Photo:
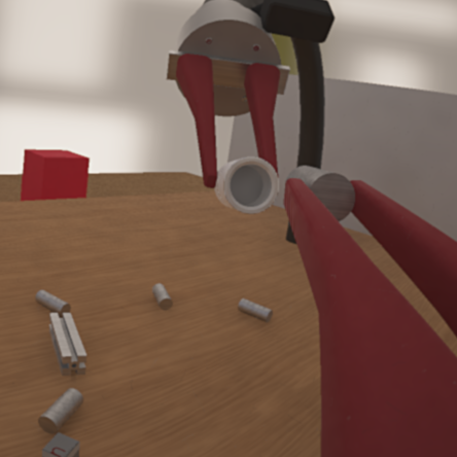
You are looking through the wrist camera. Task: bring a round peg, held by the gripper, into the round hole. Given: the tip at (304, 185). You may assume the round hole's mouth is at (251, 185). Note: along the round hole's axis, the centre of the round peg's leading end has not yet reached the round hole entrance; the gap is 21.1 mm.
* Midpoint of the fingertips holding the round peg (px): (323, 192)

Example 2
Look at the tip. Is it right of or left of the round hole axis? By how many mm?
Right, 17 mm

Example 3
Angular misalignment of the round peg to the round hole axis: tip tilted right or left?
Right
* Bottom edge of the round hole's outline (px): (251, 207)
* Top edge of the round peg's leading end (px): (304, 165)
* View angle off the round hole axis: 12 deg
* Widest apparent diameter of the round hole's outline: 43 px
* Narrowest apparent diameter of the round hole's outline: 42 px
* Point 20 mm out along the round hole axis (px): (262, 186)

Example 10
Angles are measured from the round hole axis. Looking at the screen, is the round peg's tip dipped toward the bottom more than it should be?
No
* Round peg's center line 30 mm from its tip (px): (324, 194)
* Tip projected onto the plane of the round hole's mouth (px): (289, 185)
